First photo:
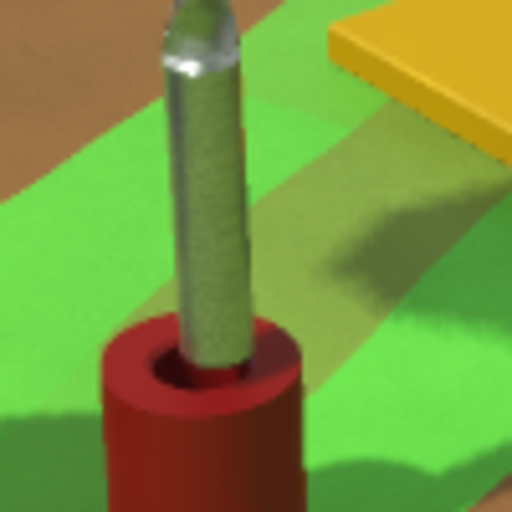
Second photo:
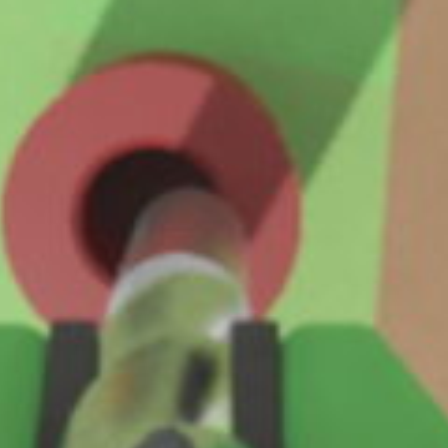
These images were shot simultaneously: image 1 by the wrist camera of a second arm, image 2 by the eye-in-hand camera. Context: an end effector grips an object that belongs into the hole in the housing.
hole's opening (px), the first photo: (201, 361)
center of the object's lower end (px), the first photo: (217, 353)
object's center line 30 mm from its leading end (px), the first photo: (201, 62)
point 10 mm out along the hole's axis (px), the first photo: (196, 268)
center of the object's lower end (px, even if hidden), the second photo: (189, 244)
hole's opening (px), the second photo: (151, 219)
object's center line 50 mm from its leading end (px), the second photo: (167, 405)
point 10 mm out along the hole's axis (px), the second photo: (145, 237)
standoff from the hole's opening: 2.3 mm
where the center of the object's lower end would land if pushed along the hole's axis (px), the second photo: (190, 240)
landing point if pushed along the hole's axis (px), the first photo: (218, 373)
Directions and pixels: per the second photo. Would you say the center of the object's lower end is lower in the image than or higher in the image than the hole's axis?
lower
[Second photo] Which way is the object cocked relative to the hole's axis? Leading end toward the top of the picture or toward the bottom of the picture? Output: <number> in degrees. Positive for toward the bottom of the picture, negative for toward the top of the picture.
-1
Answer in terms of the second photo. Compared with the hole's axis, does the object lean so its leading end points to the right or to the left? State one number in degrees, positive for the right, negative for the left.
0
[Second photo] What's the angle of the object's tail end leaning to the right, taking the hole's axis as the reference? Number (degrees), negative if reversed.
0
